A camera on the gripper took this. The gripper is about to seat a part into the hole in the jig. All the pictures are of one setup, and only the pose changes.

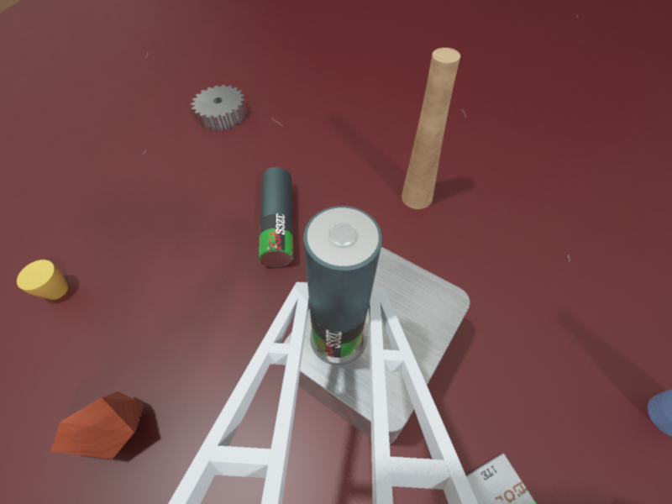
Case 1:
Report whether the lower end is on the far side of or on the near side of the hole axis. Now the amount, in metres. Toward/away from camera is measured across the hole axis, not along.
0.0046 m to the near side
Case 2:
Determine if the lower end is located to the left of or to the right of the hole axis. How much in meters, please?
0.0005 m left
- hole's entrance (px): (338, 336)
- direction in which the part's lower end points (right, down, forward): [-0.02, 0.55, 0.83]

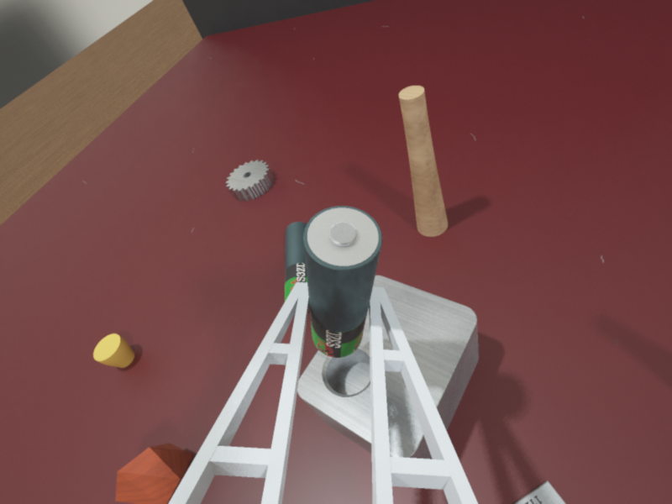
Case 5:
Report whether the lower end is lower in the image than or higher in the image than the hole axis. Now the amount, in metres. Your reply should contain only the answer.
0.0020 m higher
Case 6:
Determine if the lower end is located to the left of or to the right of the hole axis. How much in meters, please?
0.0038 m right
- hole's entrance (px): (348, 369)
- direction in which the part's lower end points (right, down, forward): [-0.02, 0.55, 0.83]

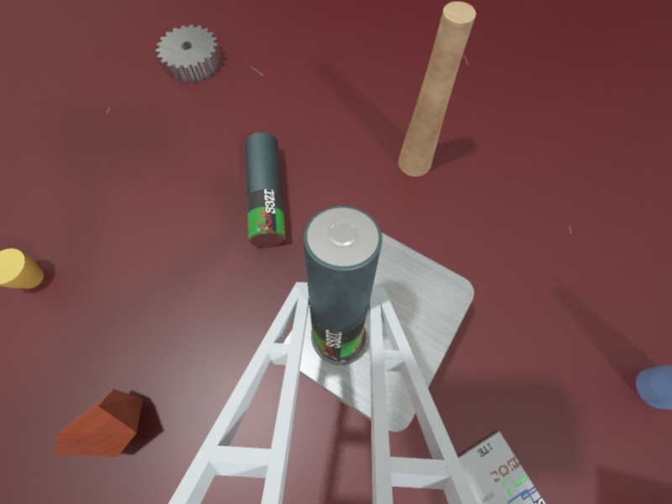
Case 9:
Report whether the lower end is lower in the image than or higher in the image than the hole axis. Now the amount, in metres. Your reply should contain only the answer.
0.0014 m lower
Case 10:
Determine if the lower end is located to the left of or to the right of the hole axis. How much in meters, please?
0.0013 m left
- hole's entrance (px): (340, 334)
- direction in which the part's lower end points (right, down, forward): [-0.02, 0.55, 0.83]

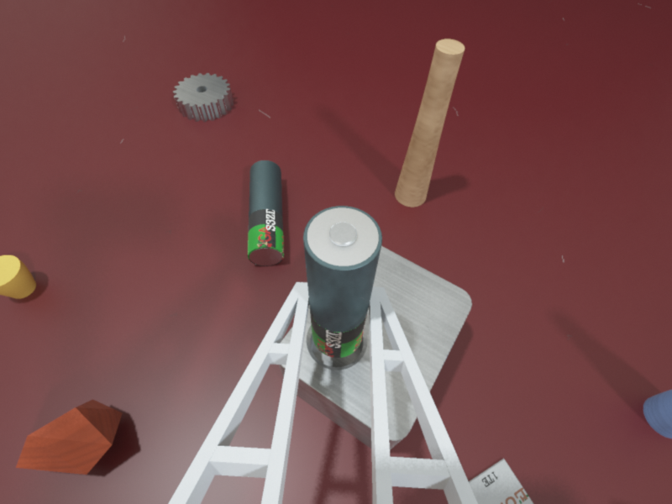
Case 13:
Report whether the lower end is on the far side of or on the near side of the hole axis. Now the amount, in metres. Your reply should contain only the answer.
0.0000 m
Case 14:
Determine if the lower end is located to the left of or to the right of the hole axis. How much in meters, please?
0.0000 m
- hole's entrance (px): (336, 339)
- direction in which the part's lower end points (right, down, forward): [-0.02, 0.55, 0.83]

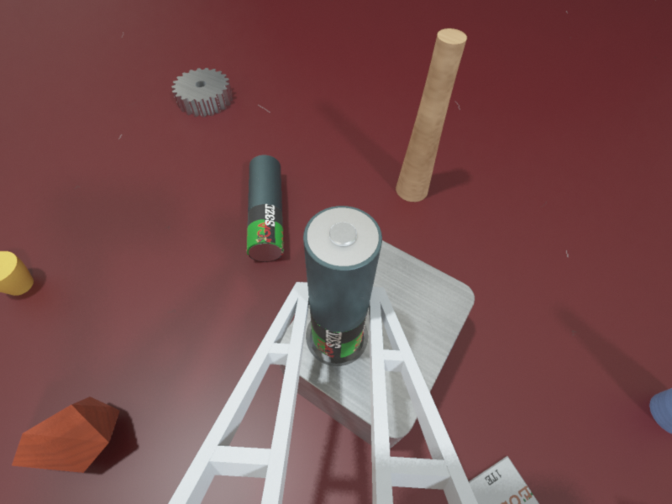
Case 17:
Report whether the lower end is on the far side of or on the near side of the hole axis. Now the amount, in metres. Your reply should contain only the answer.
0.0004 m to the near side
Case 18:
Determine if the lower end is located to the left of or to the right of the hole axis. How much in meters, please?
0.0001 m right
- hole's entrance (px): (337, 335)
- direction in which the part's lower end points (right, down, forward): [-0.02, 0.55, 0.83]

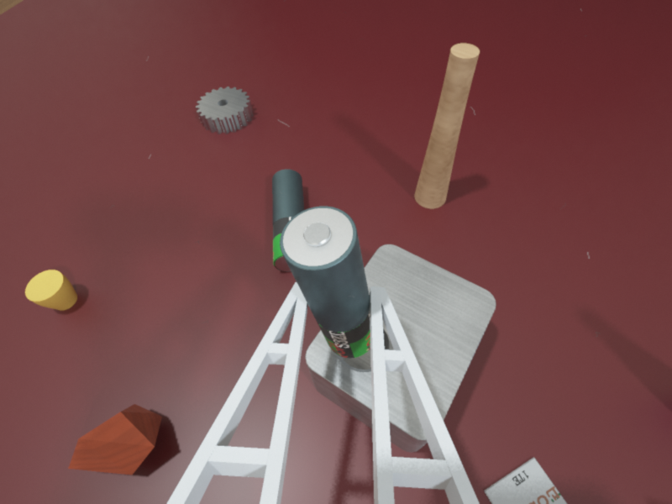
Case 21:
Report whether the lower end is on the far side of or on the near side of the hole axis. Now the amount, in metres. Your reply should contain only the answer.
0.0011 m to the near side
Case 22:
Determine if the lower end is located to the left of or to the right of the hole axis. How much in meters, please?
0.0053 m left
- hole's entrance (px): (363, 342)
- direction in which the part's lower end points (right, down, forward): [0.16, 0.55, 0.82]

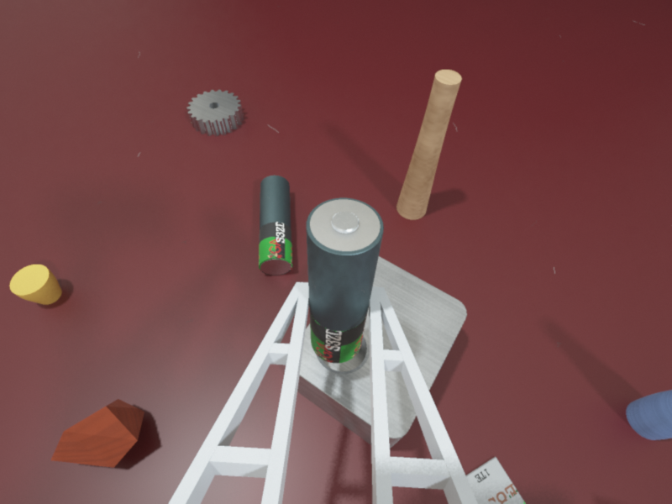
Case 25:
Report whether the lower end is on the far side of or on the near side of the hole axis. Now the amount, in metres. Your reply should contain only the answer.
0.0062 m to the near side
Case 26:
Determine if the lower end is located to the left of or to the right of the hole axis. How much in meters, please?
0.0031 m left
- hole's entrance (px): (342, 345)
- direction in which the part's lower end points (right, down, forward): [-0.04, 0.63, 0.78]

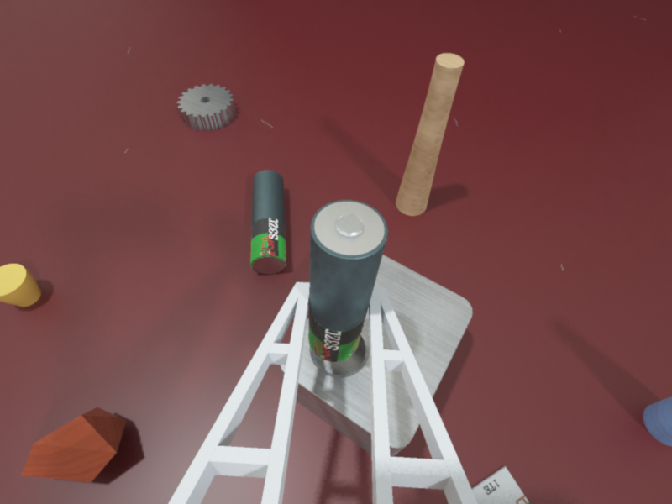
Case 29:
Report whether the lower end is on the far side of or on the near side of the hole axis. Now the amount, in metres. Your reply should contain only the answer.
0.0003 m to the near side
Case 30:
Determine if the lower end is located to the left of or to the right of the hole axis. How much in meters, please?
0.0028 m left
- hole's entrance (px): (339, 347)
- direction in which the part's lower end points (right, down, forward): [-0.07, 0.61, 0.79]
